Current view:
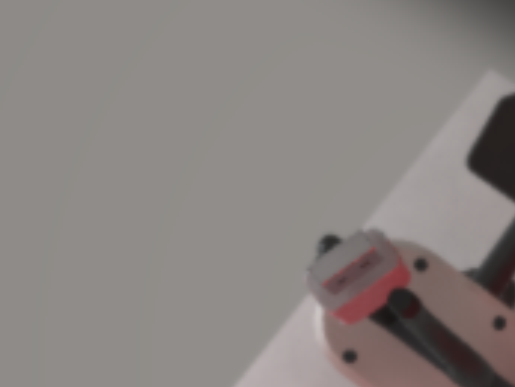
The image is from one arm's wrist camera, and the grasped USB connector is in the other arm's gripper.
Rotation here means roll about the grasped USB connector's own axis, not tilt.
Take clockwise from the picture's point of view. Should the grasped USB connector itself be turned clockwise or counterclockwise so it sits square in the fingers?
counterclockwise
